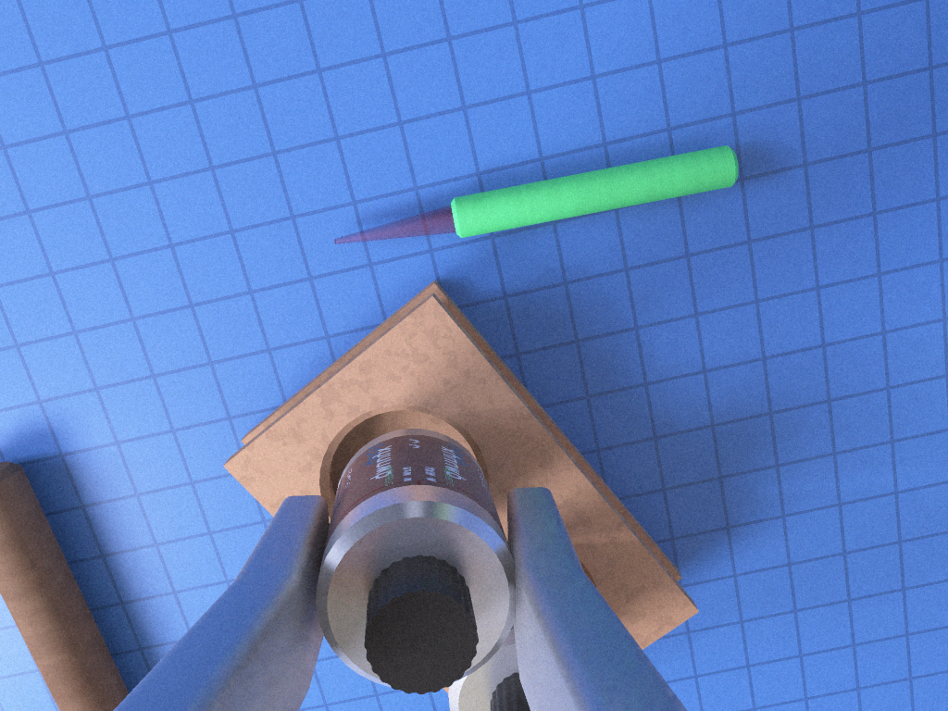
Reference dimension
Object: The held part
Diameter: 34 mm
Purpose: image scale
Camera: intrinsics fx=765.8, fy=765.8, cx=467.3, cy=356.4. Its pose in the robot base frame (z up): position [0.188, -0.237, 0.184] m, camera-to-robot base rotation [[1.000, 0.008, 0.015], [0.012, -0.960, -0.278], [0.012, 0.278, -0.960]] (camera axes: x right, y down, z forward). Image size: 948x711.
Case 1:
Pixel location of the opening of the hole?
[404, 484]

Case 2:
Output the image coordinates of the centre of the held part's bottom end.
[412, 498]

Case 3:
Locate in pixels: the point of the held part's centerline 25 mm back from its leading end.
[415, 545]

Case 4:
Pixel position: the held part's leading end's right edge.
[477, 505]

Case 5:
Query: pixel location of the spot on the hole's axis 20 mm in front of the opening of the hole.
[397, 526]

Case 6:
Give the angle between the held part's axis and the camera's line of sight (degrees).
21

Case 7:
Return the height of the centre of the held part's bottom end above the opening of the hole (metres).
0.0067

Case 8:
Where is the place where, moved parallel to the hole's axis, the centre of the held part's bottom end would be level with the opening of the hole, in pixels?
[414, 485]

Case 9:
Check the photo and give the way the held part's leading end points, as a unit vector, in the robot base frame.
[-0.08, -0.10, -0.99]

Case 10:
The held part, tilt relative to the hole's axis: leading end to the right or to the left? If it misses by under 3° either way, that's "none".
left

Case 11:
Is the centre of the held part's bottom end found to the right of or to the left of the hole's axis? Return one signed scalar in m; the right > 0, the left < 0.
0.0024

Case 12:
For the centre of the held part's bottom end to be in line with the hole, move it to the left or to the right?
left

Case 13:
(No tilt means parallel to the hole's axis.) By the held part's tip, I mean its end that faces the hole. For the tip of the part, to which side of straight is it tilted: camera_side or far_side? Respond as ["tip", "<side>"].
["tip", "far_side"]

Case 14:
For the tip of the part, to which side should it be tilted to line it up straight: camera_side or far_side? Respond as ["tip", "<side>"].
["tip", "camera_side"]

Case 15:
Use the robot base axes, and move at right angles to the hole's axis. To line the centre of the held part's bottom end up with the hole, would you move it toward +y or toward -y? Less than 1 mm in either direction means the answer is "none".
none

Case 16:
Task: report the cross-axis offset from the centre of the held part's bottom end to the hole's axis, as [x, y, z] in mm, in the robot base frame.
[-2.4, 0.3, 0.0]
